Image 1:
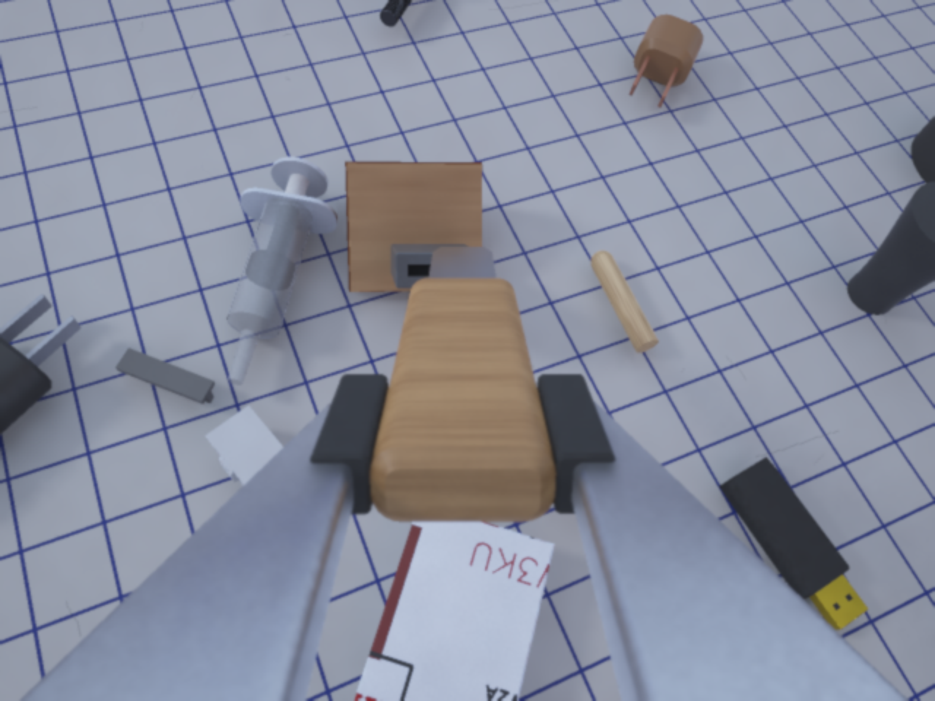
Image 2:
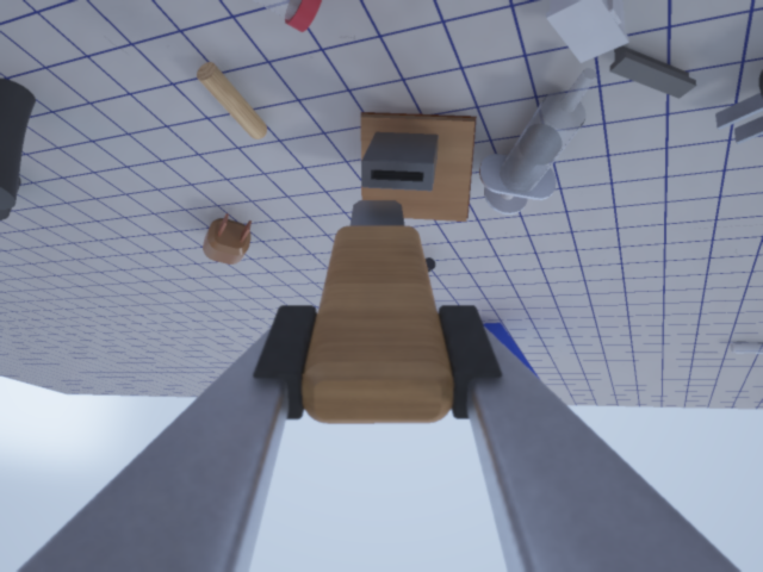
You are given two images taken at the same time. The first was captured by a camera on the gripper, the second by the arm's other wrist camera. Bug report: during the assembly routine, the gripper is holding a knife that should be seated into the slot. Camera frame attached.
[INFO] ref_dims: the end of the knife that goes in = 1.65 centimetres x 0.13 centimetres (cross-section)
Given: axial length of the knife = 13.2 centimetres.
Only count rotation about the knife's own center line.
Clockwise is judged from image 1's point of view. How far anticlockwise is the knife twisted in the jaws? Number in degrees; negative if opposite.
0

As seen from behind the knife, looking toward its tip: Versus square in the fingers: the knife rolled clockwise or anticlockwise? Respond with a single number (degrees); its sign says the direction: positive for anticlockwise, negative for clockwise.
0

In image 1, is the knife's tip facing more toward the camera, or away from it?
away
